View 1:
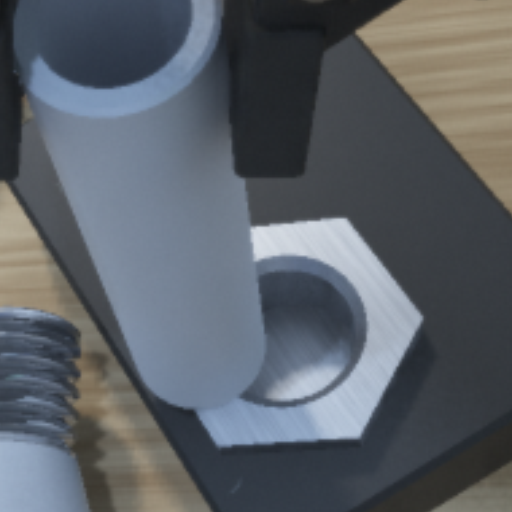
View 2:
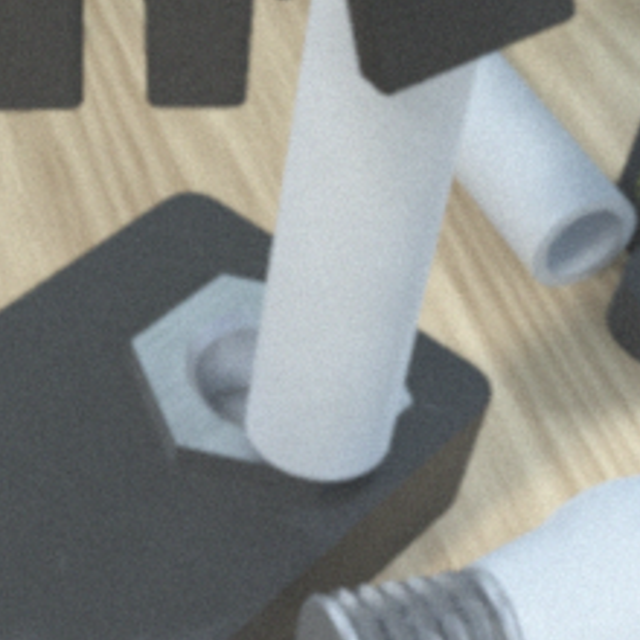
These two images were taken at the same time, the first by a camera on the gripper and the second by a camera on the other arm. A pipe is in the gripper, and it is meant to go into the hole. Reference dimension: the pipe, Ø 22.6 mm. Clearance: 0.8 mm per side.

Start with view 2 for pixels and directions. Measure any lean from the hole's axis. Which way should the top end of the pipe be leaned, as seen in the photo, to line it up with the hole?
Right
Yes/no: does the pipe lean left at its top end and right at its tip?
yes
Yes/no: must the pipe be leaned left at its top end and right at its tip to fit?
no
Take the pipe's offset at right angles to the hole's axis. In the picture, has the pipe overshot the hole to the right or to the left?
It has overshot to the right.
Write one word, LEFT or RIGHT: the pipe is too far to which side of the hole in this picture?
RIGHT
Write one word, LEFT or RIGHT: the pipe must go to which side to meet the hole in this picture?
LEFT
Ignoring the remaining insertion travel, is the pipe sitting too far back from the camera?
No.
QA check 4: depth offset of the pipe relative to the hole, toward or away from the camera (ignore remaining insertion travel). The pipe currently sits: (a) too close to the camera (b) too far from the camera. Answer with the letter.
a
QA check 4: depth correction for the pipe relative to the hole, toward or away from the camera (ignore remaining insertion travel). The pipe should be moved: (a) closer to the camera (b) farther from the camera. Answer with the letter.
b
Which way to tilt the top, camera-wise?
Toward the camera.
